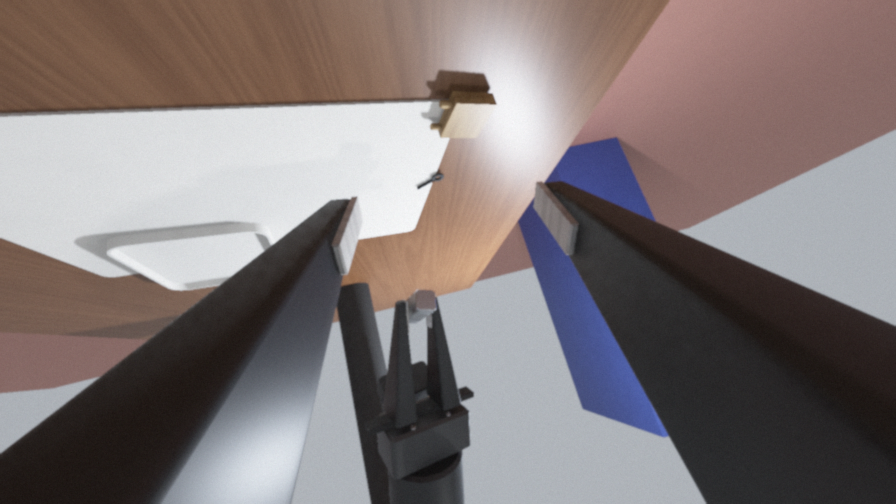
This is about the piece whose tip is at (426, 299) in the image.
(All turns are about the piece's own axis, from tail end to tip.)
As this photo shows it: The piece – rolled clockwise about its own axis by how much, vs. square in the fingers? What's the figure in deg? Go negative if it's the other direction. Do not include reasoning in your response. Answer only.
12

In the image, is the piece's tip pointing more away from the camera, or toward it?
Toward

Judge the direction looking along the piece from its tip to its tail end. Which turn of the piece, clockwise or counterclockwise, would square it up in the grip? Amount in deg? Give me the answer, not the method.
Counterclockwise, 12°

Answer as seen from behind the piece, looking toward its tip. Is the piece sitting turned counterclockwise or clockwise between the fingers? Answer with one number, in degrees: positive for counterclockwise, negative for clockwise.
12

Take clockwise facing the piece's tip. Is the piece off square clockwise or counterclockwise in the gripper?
Clockwise
